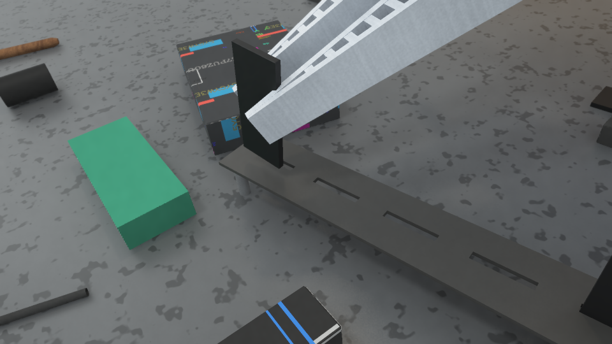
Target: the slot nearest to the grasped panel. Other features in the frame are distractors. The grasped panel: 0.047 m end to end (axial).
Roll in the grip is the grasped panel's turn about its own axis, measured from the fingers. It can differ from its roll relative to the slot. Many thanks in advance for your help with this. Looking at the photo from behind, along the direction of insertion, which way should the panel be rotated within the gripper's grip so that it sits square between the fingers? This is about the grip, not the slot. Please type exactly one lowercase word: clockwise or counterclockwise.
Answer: clockwise

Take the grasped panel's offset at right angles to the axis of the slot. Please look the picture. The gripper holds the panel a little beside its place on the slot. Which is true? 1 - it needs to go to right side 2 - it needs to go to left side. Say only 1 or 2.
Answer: 1

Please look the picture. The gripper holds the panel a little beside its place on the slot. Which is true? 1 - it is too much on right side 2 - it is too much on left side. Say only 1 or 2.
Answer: 2

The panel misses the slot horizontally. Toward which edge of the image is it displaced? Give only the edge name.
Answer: left

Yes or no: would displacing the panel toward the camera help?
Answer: No

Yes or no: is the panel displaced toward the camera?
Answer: Yes

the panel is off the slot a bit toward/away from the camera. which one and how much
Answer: toward, 4.1 mm

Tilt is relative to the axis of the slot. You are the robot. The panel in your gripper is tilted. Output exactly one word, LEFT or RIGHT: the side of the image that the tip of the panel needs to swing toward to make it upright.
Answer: RIGHT

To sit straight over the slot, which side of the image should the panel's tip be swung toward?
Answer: Right

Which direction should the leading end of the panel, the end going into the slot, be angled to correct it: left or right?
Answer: right

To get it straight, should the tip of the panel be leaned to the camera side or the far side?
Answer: Lean it 7° to the camera side.

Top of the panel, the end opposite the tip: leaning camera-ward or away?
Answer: Camera-ward
